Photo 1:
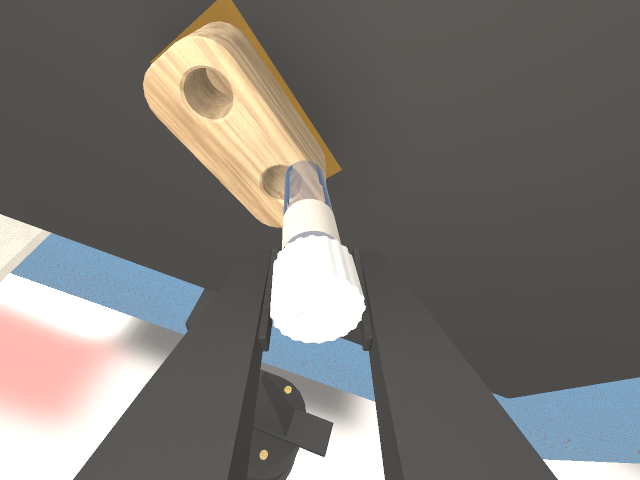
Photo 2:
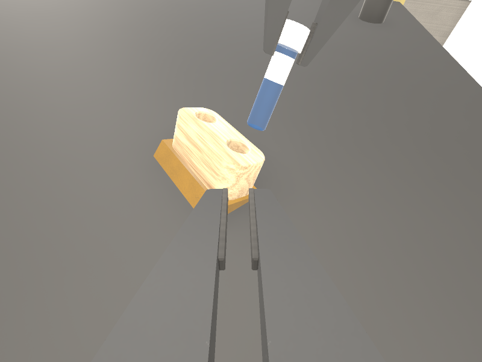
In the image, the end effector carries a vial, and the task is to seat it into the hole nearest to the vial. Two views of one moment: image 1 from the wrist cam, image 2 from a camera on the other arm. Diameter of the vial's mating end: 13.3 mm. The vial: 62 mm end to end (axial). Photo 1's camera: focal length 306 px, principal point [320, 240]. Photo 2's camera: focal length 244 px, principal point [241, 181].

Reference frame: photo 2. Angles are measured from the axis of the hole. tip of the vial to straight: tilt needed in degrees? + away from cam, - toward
+10°

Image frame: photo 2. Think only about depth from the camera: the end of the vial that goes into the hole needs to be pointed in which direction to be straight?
Away from the camera

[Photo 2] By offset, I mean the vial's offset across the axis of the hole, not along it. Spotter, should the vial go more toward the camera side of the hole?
Yes

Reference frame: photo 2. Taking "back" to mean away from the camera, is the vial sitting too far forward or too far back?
too far back

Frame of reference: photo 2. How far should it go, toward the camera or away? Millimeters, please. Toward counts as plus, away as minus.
+12.1 mm

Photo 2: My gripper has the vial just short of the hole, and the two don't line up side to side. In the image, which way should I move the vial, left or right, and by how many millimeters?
Left, 6.0 mm

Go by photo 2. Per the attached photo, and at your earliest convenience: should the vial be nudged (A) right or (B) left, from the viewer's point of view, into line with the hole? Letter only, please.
B
